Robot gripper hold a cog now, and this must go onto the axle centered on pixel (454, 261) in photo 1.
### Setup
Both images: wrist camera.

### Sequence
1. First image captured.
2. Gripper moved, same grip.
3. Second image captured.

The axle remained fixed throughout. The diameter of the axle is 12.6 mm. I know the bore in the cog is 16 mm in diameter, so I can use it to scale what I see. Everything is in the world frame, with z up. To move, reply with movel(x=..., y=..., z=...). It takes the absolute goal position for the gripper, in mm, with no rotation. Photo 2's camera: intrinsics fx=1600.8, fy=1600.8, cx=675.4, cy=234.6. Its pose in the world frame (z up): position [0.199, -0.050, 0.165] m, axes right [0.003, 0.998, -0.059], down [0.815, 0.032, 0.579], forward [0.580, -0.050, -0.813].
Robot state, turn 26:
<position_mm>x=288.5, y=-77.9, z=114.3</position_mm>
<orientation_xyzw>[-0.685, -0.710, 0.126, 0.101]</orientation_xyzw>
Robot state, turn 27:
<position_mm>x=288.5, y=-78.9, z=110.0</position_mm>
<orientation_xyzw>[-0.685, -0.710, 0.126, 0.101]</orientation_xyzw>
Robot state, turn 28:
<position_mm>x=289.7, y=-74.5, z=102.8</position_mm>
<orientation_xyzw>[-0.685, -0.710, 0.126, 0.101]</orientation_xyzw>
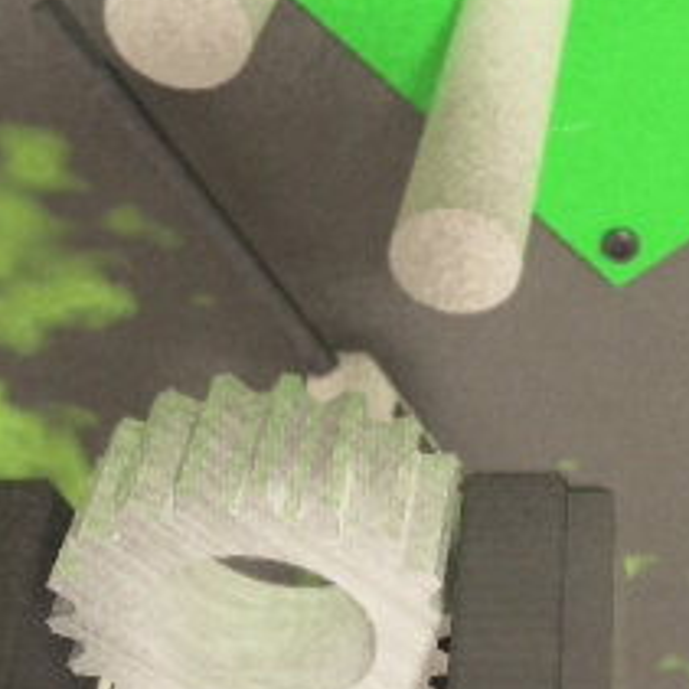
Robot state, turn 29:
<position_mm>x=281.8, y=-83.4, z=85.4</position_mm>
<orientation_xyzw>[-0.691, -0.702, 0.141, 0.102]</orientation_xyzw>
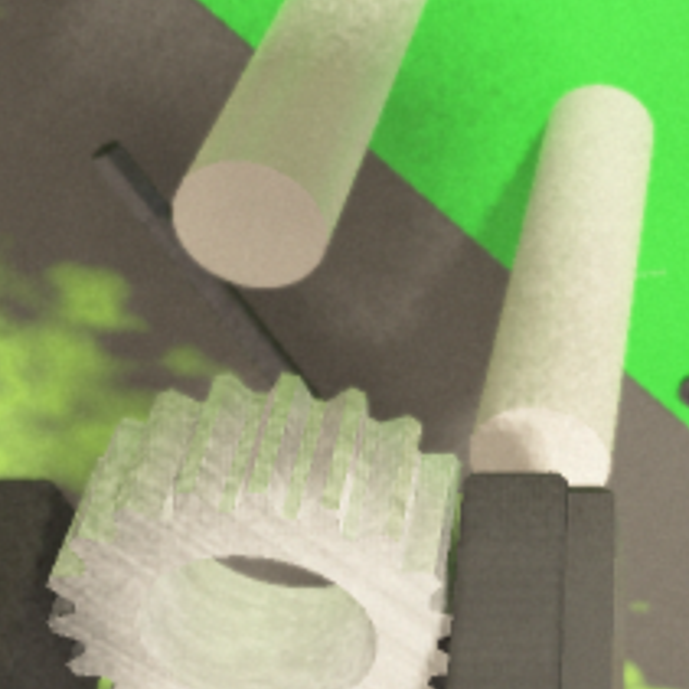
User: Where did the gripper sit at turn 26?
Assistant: x=288.5, y=-77.9, z=114.3

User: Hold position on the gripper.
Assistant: movel(x=281.8, y=-83.4, z=85.4)
